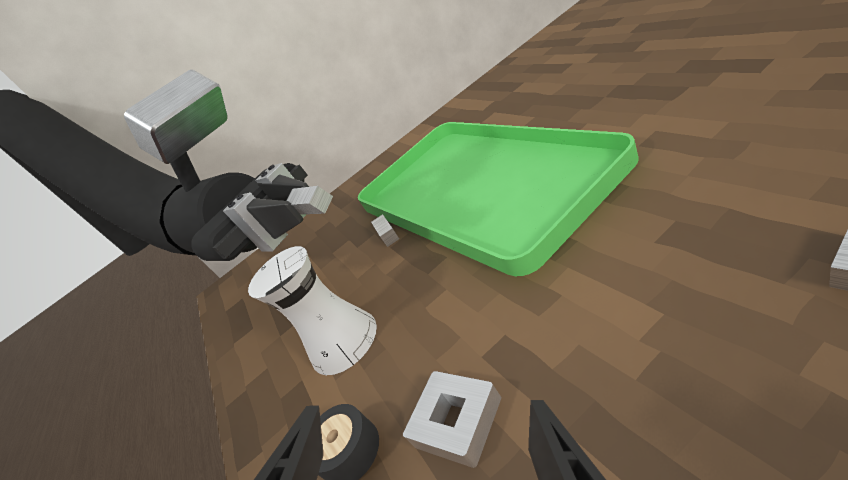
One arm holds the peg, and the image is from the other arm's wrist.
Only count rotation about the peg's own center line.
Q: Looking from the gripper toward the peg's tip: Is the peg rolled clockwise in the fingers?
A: Yes
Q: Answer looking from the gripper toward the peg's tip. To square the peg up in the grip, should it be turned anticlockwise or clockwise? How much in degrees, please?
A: Anticlockwise, 18°
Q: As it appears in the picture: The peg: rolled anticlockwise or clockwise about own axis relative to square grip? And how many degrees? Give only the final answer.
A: Anticlockwise, 18°
